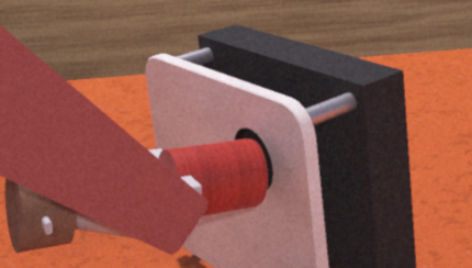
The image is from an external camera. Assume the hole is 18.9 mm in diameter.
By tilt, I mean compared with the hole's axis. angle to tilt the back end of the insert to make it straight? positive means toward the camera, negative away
+5.4°
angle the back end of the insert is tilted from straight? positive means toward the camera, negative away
-5.4°
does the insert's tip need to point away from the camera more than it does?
yes
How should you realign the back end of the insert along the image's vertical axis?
Tilt it down
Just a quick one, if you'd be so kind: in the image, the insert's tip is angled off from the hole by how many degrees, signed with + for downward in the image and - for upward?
+13.2°
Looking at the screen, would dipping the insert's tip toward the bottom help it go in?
No
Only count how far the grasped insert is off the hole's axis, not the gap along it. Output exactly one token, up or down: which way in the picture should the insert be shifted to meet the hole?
up
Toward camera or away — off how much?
7.0 mm toward the camera.
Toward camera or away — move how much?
7.0 mm away from the camera.
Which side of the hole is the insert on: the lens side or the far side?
the lens side
